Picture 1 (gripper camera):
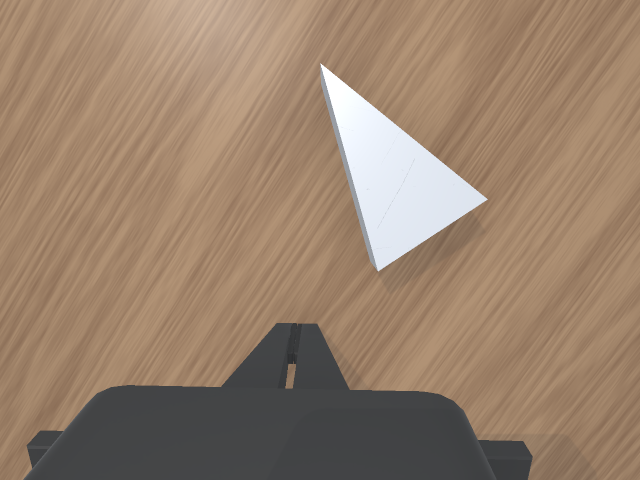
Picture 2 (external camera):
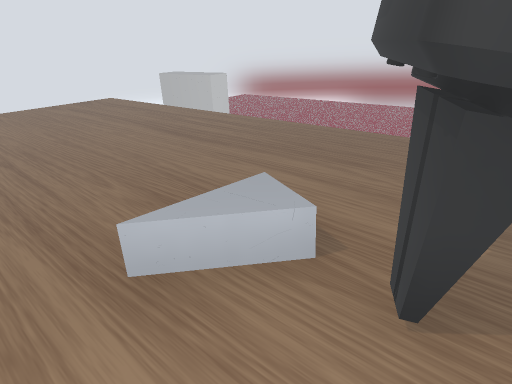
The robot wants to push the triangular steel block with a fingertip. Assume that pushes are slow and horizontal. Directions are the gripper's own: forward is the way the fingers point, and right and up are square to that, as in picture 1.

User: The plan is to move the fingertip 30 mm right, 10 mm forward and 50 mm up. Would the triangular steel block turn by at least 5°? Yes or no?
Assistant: Yes
